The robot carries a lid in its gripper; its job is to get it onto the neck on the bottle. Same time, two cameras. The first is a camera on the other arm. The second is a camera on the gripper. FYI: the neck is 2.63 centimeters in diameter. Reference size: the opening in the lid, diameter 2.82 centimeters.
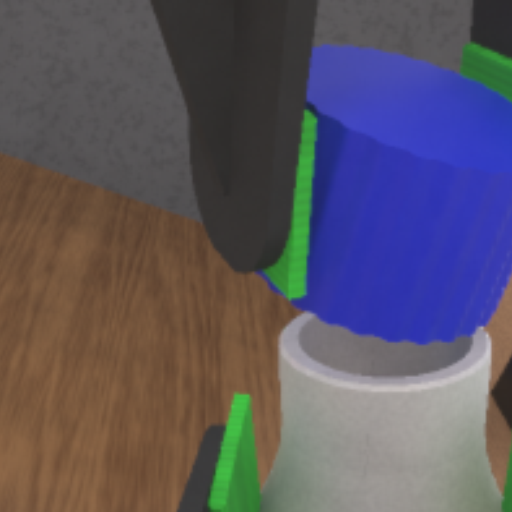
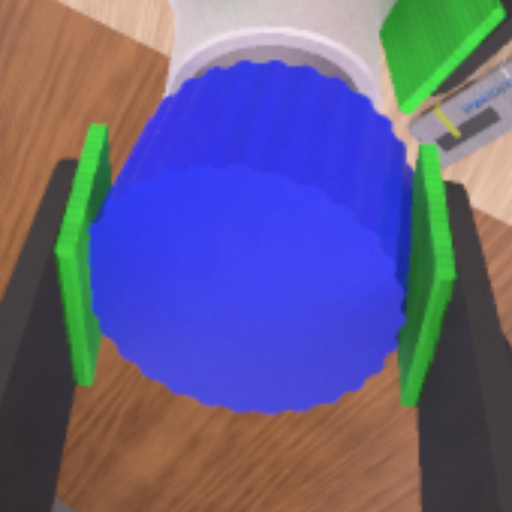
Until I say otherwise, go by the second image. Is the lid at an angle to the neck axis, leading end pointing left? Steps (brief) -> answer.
Leading end at [273, 185]
20 mm back along its center line: [240, 297]
If it were straight, that would be at [264, 337]
The difference has a component of 26.4 px left
At about 9.97 px/mm, that's 26.4 / 9.97 = 2.6 mm
Its back end leans asin(2.6 / 20) = 7° that way, so its leading end points right
So: No
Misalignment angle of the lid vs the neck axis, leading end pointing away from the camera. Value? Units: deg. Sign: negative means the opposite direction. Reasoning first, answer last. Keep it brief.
If it were straight, the lid would be seen about 52° from end-on
It's seen about 35° from end-on
Its back end leans 52 - 35 = 17° closer to the camera, so its leading end points farther from the camera
So: 17
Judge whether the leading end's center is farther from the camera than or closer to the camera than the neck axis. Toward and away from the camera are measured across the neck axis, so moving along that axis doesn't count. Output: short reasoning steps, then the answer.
The second image: leading end at [273, 185], neck at [272, 109]
The first image: leading end at [371, 258], neck at [385, 336]
Let g be the gap along the axis, d the offset away from the second image's camera, and s the offset to the right in the second image
s ≈ 0.6 mm
In the second image it looks 8.7 mm out along the axis: 0.74 g + 0.67 d = 8.7
In the first image it looks -1.9 mm across the axis (right is positive): -0.56 d - 0.83 s = -1.9
Solving: g = 9.5 mm, d = 2.5 mm
So: Farther
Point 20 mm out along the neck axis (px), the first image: [388, 176]
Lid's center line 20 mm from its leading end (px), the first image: [422, 107]
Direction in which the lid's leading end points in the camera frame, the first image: [-0.27, 0.80, 0.53]
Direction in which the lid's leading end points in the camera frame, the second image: [0.21, -0.42, 0.88]
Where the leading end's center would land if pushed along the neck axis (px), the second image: [277, 124]
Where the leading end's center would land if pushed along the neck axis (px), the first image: [370, 329]
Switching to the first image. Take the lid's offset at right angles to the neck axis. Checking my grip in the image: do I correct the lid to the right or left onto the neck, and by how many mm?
Right, 1.9 mm
